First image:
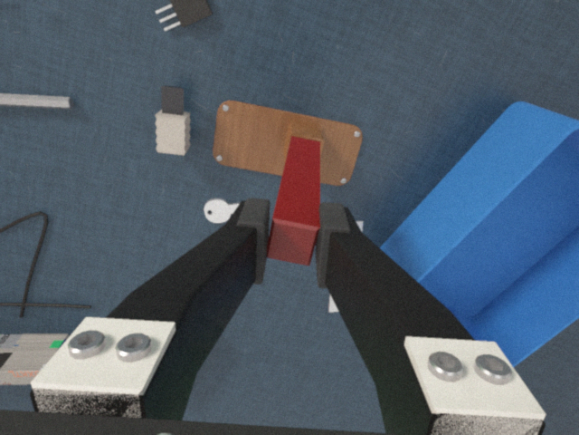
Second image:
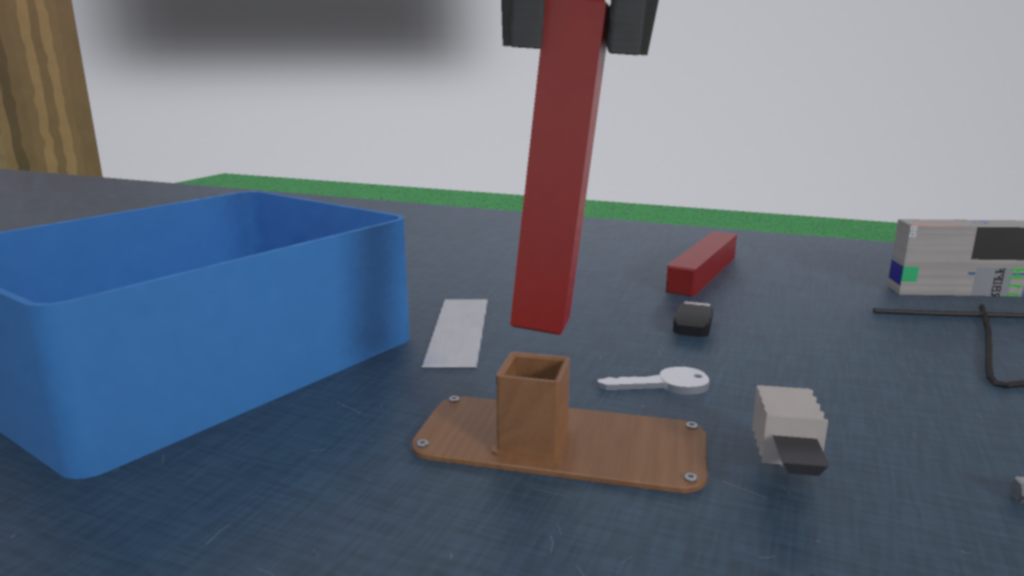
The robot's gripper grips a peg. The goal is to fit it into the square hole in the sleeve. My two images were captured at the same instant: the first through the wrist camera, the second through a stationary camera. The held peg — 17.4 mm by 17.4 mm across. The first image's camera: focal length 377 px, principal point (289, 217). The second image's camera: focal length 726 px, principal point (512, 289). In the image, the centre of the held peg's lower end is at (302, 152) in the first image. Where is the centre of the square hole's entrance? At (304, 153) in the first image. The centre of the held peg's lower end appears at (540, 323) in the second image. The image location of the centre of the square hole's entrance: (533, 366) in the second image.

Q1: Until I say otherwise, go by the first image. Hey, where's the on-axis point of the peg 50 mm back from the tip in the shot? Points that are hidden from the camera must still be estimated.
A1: (298, 185)

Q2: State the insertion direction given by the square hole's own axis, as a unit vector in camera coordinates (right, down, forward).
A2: [-0.03, -0.47, 0.88]

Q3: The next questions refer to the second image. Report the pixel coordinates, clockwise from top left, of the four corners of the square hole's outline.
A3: (515, 354), (563, 358), (554, 379), (503, 374)

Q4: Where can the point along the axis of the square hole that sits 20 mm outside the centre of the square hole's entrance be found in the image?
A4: (534, 313)

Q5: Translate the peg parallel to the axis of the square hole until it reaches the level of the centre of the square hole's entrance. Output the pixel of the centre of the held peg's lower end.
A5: (539, 374)

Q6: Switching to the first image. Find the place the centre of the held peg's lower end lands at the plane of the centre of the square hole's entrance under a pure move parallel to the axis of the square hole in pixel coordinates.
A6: (301, 142)

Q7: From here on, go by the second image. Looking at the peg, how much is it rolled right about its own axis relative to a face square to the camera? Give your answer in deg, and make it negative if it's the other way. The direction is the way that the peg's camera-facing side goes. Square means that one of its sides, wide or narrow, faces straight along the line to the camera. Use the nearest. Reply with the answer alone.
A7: -8

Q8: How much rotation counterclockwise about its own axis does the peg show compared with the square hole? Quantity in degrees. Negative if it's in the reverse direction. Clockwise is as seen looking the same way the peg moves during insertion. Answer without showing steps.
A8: 1

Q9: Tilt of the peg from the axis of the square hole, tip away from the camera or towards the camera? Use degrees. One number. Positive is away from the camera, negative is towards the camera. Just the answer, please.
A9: -1

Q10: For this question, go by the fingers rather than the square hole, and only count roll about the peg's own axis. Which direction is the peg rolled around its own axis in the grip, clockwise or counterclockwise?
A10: Clockwise

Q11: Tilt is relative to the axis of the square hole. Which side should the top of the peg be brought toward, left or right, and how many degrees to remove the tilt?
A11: Left, 6°

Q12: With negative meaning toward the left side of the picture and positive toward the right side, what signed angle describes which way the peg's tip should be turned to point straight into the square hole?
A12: +6°

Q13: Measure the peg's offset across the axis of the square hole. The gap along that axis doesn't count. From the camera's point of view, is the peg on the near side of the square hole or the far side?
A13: The near side.

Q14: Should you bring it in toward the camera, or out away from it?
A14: Out away from it

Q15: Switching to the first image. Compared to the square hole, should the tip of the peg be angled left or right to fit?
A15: Left.

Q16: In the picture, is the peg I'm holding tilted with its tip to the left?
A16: No
